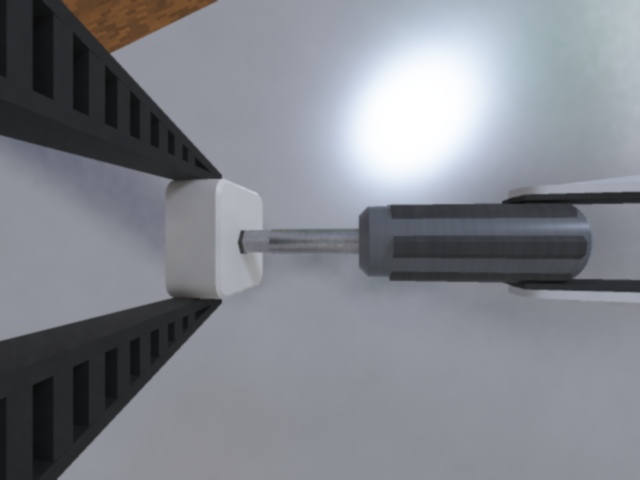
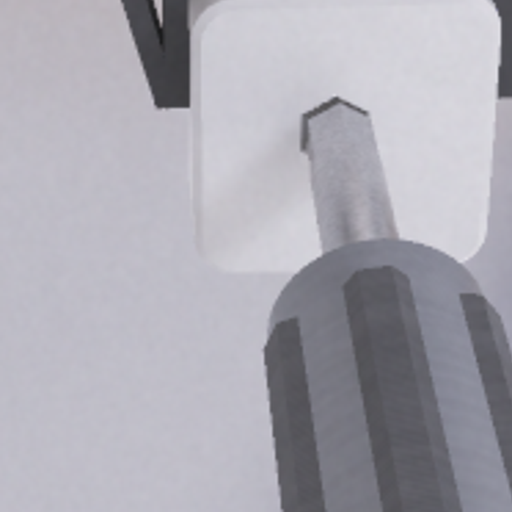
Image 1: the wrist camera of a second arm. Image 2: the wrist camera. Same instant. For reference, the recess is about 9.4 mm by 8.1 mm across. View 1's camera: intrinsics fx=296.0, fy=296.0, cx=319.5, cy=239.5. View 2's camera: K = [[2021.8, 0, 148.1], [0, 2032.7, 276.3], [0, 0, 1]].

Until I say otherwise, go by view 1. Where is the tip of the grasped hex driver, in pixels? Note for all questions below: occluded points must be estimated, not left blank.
(245, 241)
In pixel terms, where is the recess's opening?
(243, 242)
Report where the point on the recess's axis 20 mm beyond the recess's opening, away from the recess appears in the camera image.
(298, 242)
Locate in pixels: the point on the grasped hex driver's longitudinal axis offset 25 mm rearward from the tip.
(315, 241)
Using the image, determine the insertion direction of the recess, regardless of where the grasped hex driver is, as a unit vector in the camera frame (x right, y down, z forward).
[-0.99, 0.00, 0.15]
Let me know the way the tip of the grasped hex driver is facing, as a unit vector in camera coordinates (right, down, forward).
[-0.99, 0.00, 0.11]
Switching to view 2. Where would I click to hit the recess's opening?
(334, 132)
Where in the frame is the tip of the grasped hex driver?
(338, 132)
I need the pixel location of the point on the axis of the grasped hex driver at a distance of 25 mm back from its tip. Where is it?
(360, 241)
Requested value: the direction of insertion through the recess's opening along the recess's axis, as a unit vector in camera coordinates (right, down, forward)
[-0.02, -0.52, 0.86]
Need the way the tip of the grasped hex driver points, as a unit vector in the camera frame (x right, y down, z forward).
[-0.02, -0.55, 0.83]
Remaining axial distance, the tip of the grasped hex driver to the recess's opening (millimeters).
1 mm
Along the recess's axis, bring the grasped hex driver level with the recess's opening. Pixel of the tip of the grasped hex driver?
(337, 130)
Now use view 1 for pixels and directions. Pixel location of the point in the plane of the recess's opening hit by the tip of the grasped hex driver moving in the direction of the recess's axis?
(243, 241)
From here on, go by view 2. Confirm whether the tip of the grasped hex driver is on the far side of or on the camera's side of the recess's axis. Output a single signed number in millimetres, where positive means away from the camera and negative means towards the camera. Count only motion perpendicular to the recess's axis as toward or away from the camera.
0
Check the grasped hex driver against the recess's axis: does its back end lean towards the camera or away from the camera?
away
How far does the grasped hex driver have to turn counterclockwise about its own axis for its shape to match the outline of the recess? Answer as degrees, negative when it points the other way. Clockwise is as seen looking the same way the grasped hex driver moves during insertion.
0
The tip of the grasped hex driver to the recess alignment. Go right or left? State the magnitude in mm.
0 mm
